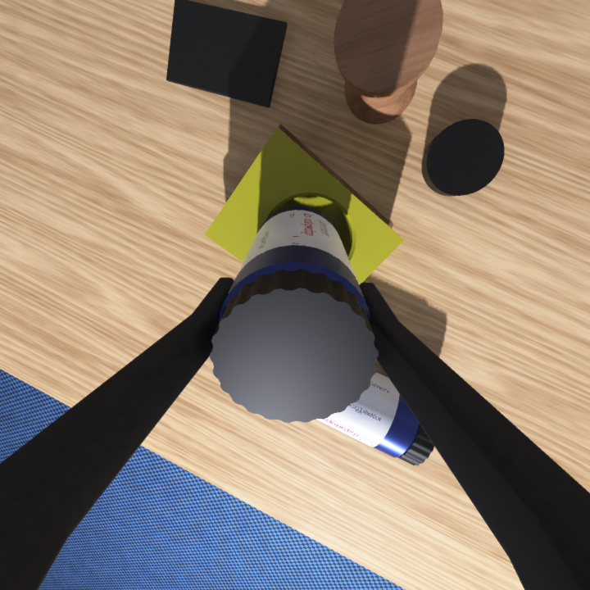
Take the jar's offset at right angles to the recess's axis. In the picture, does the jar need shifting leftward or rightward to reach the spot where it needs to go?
It needs shifting rightward.
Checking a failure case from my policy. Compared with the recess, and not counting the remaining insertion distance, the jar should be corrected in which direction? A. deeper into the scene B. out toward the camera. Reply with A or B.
B
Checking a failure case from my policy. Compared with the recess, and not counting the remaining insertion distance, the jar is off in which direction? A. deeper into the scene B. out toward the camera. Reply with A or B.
A
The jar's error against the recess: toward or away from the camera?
Away
